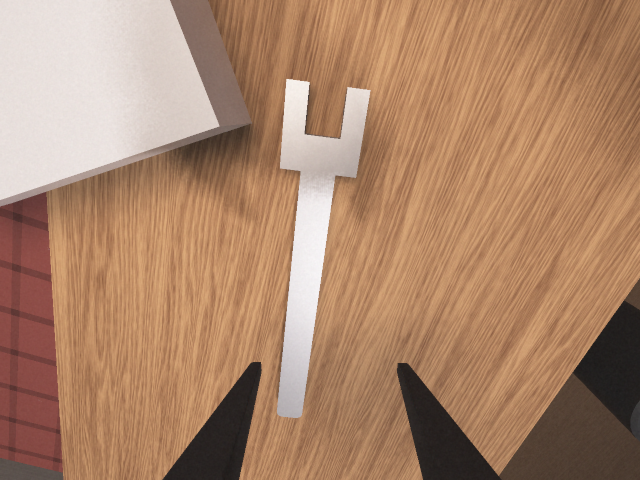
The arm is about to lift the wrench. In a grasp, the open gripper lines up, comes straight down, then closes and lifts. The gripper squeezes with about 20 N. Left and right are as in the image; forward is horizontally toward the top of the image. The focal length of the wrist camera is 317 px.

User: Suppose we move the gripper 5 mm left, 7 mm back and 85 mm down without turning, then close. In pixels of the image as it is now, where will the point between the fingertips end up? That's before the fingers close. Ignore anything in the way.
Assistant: (320, 288)

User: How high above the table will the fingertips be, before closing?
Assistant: 5 mm

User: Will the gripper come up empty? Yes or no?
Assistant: No

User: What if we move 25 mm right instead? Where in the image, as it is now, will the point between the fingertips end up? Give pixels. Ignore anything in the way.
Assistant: (381, 367)

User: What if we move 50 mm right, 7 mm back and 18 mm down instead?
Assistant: (422, 351)

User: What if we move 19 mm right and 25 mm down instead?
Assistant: (363, 332)

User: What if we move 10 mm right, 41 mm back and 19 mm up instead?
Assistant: (351, 467)
